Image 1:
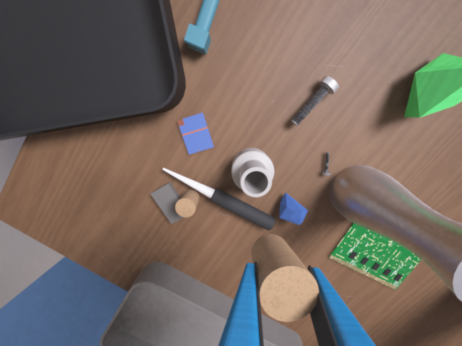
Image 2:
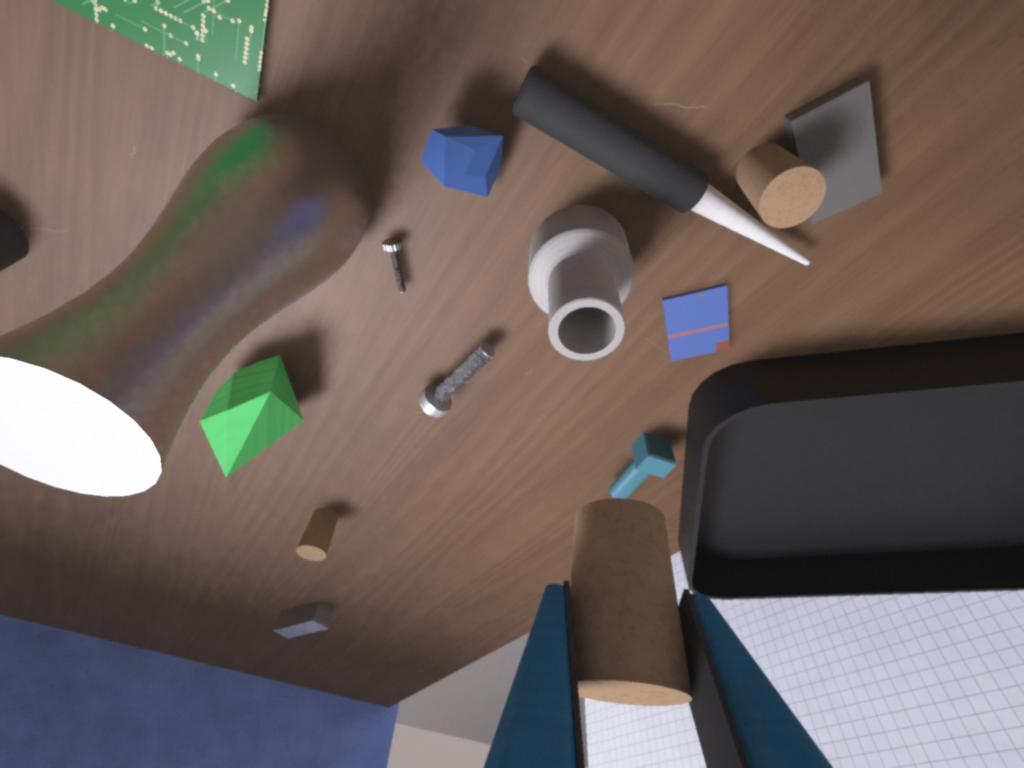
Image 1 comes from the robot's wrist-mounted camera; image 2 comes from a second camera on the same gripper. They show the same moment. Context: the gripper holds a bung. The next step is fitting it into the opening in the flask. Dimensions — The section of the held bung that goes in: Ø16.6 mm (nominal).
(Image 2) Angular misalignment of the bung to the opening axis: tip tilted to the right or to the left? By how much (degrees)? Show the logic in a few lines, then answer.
Tip at (619, 519)
20 mm back along its center line: (624, 643)
If it were straight, that would be at (635, 638)
The difference has a component of 11.6 px to the left
At about 6.89 px/mm, that's 11.6 / 6.89 = 1.7 mm
Its tail end leans asin(1.7 / 20) = 5° that way, so its tip points to the right
=> Right, 5 degrees
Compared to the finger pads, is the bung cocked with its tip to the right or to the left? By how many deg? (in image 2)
Right, 3 degrees
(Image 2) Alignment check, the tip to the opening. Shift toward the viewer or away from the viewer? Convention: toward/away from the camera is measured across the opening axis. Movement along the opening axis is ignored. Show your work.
Image 2: tip at (619, 519), opening at (586, 331)
Image 1: tip at (269, 252), opening at (256, 182)
Let g be the gap along the axis, d the offset away from image 2's camera, and s the offset to the right in image 2
s ≈ 2.0 mm
In image 2 it looks 33.6 mm out along the axis: 0.58 g + 0.81 d - 0.01 s = 33.6
In image 1 it looks 29.1 mm out along the axis: 0.3 g - 0.95 d - 0.12 s = 29.1
Solving: g = 70.2 mm, d = -8.7 mm
=> Away
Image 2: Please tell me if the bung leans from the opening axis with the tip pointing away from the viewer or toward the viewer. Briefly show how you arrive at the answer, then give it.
Tip at (619, 519)
20 mm back along its center line: (624, 643)
If it were straight, that would be at (635, 638)
The difference has a component of 6.7 px away from the viewer
At about 2.72 px/mm, that's 6.7 / 2.72 = 2.5 mm
Its tail end leans asin(2.5 / 20) = 7° that way, so its tip points toward the viewer
=> Toward
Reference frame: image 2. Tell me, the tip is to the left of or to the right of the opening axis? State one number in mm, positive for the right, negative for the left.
2.0
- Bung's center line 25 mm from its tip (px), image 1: (287, 291)
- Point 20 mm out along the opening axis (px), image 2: (591, 374)
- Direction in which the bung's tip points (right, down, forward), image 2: [0.11, -0.75, 0.65]
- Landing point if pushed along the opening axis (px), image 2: (590, 305)
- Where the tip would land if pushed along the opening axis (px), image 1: (255, 194)
